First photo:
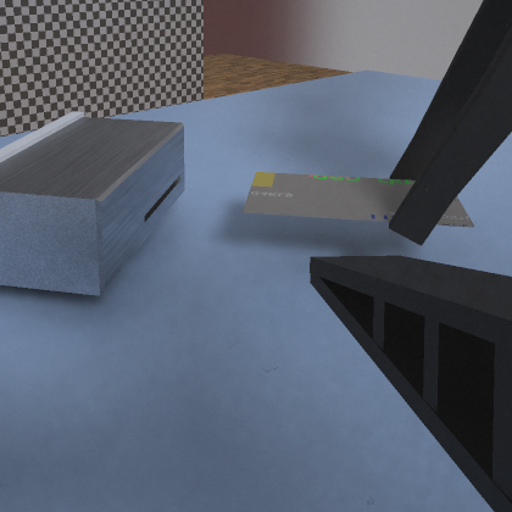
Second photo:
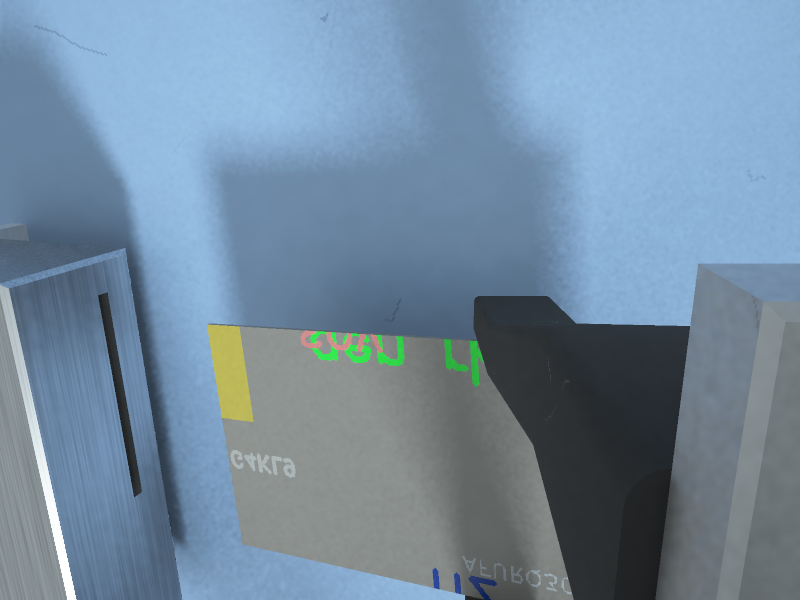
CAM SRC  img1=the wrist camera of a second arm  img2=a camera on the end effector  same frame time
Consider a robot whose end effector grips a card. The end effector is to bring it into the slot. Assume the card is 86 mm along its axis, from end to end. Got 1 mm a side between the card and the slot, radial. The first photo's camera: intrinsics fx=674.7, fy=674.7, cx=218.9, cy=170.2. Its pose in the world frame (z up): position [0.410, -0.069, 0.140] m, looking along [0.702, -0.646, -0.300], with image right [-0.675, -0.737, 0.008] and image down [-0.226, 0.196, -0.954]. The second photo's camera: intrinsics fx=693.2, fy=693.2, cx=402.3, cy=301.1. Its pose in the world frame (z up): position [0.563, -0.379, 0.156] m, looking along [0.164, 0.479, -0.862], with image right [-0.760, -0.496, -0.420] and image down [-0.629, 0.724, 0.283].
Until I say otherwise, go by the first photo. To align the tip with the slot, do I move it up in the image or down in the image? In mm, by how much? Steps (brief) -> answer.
Tip at (249, 190), slot at (163, 196)
Gap along the axis ≈ 38.2 mm
Pushed straight in, it lands at (163, 183)
Its miss has a component of 12.6 px up in the image
Scale that way ≈ 2.29 px/mm
Offset = 12.6 / 2.29 = 5.5 mm
So: Down, 5.5 mm

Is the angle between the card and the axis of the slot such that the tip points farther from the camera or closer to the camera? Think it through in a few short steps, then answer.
If it were straight, the card would be seen about 82° from end-on
It's seen about 85° from end-on
Its rear end leans 85 - 82 = 3° farther from the camera, so its tip points closer to the camera
So: Closer

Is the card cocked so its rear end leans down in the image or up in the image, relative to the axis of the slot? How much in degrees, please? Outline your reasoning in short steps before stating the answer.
Tip at (249, 190)
50 mm back along its center line: (370, 197)
If it were straight, that would be at (370, 199)
The difference has a component of 2.2 px up in the image
At about 2.43 px/mm, that's 2.2 / 2.43 = 0.9 mm
Its rear end leans asin(0.9 / 50) = 1° that way, so its tip points down in the image
So: Up, 1°

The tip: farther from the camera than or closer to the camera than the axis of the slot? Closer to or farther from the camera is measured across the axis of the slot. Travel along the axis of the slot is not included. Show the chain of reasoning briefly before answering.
The first photo: tip at (249, 190), slot at (163, 196)
The second photo: tip at (226, 438), slot at (121, 398)
Let g be the gap along the axis, d the offset away from the first photo's camera, and s the offset downward in the first photo
s ≈ -5.5 mm
In the first photo it looks 36.0 mm out along the axis: 0.96 g + 0.27 d = 36.0
In the second photo it looks 4.1 mm across the axis (down is positive): -0.98 d - 0.21 s = 4.1
Solving: g = 38.3 mm, d = -3.0 mm
So: Closer
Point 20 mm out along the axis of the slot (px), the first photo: (208, 200)
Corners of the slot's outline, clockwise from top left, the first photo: (180, 174), (180, 180), (144, 223), (144, 216)
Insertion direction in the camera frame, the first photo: [-0.98, -0.07, 0.19]
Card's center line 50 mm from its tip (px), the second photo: (430, 468)
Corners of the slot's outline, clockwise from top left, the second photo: (98, 295), (107, 292), (142, 491), (134, 497)
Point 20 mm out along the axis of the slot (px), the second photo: (181, 410)
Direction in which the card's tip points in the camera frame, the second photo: [-0.90, -0.03, 0.43]
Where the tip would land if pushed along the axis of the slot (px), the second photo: (102, 412)

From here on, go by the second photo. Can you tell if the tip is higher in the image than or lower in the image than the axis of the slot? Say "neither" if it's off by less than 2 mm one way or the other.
Lower

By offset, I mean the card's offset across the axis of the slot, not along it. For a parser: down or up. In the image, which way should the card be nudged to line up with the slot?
up
